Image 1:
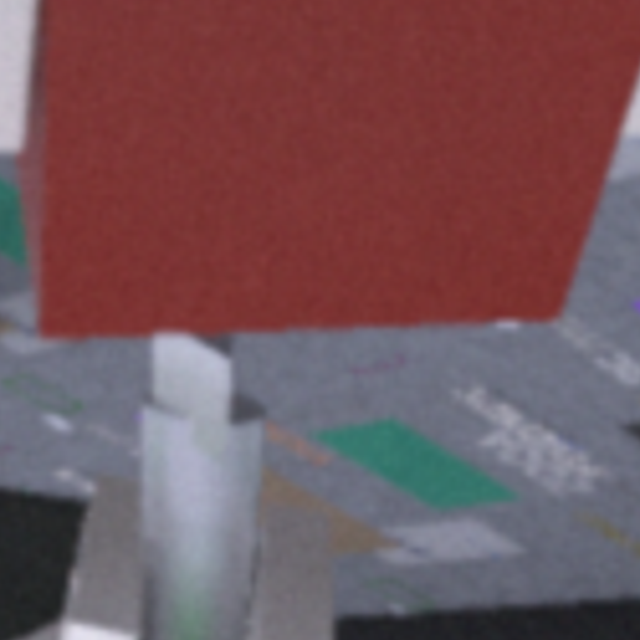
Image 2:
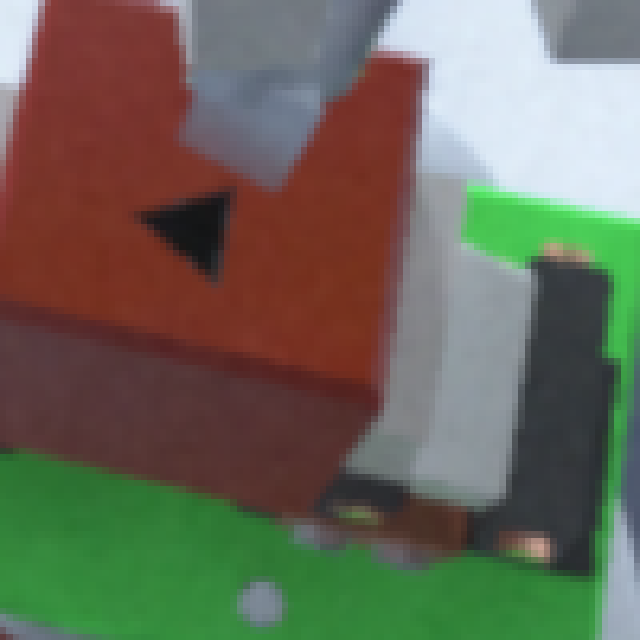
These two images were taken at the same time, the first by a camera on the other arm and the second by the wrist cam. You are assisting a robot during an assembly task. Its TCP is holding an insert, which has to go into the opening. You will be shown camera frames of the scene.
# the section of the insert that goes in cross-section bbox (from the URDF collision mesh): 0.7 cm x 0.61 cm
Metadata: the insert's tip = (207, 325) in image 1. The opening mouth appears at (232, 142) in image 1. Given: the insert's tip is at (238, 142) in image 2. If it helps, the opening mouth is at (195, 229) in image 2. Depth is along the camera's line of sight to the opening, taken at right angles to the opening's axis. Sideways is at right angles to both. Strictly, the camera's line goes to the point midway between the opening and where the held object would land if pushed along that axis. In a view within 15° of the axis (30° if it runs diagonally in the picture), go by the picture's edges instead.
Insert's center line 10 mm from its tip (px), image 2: (272, 75)
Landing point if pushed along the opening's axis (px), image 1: (233, 124)
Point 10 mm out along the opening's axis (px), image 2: (214, 176)
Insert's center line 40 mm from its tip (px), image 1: (192, 621)
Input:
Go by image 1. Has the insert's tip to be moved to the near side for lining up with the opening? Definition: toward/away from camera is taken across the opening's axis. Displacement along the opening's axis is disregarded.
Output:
Yes
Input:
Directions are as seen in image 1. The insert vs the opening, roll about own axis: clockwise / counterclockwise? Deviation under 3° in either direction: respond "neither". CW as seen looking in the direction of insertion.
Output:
Counterclockwise
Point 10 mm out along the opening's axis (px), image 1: (218, 247)
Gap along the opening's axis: 20.2 mm
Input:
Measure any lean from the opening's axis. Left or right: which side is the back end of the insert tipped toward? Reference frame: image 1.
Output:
Right
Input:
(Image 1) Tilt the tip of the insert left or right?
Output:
Right
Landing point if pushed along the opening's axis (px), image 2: (196, 253)
